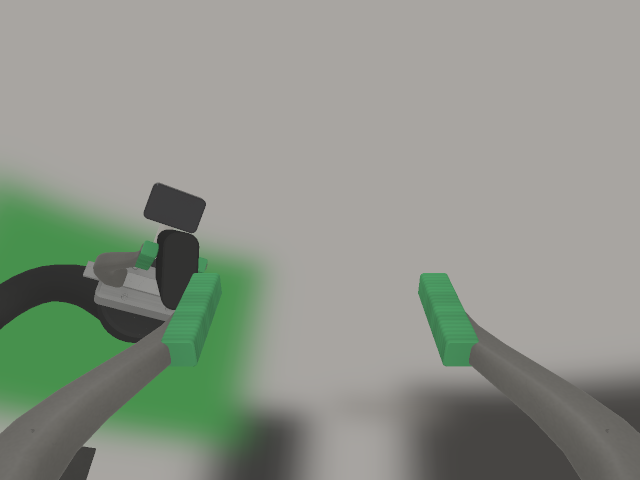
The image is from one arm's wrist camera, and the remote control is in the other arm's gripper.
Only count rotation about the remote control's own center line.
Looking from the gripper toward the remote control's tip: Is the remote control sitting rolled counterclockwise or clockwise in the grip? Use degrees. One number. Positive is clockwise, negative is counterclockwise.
16
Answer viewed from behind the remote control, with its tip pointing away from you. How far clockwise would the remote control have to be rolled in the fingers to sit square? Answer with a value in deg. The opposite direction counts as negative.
-16
